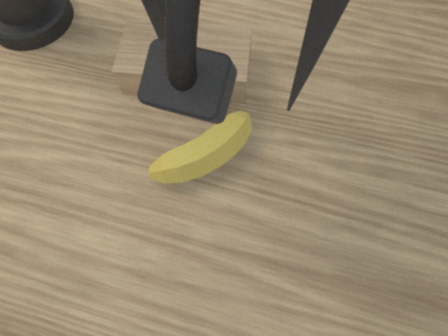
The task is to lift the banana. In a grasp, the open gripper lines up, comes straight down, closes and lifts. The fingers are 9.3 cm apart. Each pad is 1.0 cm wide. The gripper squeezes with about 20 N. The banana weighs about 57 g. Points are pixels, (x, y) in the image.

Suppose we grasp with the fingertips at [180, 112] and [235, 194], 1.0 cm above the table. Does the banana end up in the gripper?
Yes
